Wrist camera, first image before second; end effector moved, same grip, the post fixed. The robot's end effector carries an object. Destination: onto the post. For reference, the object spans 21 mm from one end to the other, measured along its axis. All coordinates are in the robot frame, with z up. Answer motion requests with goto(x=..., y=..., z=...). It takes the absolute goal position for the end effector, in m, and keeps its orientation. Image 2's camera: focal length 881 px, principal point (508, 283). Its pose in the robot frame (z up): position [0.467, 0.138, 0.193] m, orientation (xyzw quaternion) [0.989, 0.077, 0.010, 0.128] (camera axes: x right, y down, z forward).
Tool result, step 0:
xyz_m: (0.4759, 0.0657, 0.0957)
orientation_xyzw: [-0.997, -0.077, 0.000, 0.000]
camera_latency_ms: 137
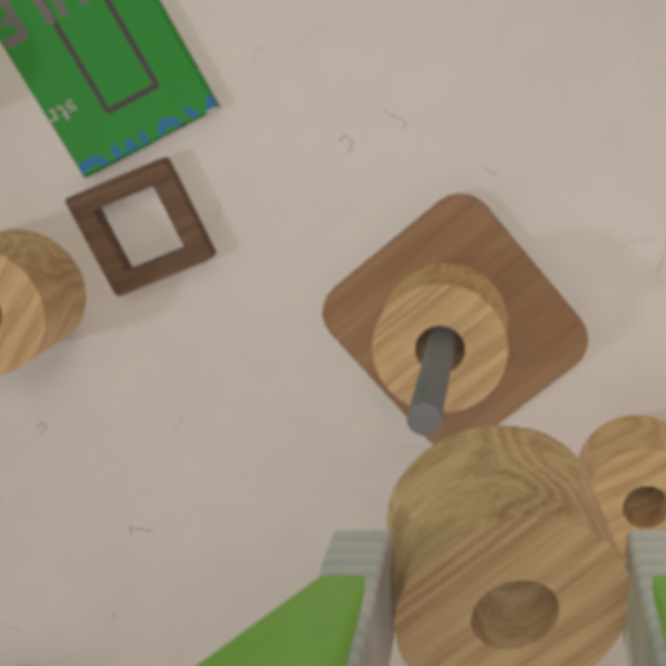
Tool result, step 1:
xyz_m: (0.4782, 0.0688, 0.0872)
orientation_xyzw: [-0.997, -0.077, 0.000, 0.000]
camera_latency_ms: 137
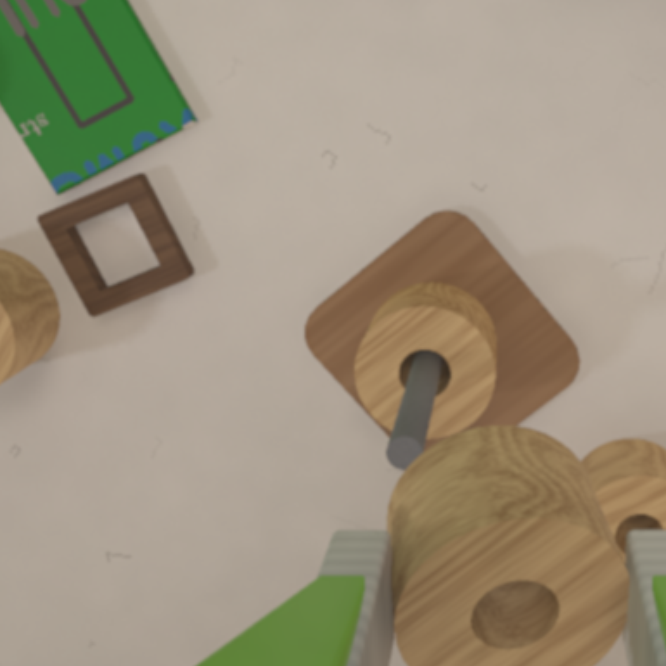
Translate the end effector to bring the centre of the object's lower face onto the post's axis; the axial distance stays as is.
goto(x=0.4630, y=0.0644, z=0.0872)
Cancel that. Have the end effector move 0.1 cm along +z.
goto(x=0.4782, y=0.0688, z=0.0882)
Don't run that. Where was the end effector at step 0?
(0.4759, 0.0657, 0.0957)
